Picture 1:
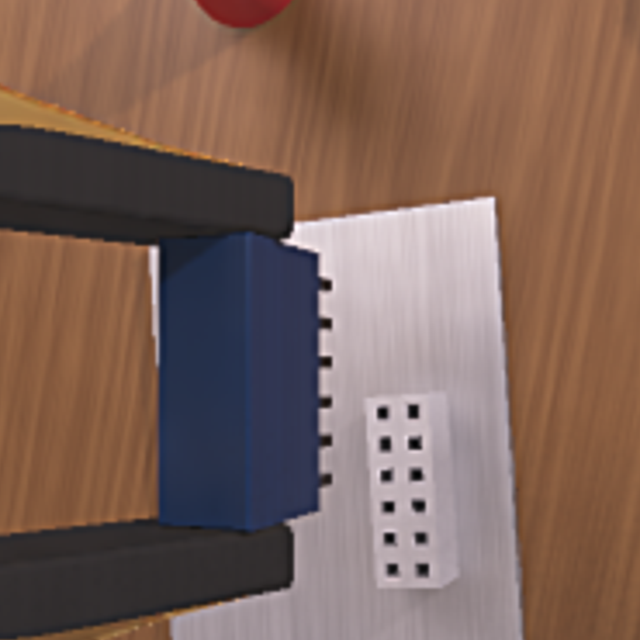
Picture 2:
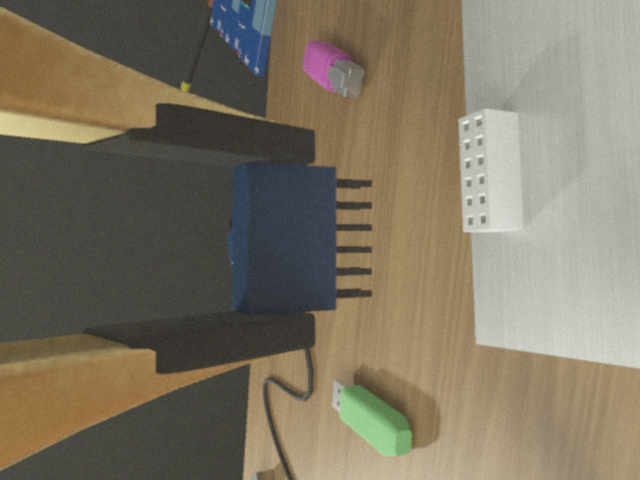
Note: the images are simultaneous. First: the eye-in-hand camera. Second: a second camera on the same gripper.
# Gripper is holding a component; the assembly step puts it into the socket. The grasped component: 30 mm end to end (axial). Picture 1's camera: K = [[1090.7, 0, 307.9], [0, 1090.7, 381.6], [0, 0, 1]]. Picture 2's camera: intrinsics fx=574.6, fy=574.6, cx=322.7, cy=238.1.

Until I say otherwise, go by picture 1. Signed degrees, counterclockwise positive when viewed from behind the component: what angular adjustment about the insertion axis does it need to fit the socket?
+4
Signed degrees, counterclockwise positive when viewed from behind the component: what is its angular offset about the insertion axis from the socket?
-4
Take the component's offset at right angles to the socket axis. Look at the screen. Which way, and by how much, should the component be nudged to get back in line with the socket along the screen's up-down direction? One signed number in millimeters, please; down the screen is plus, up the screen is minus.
+18 mm
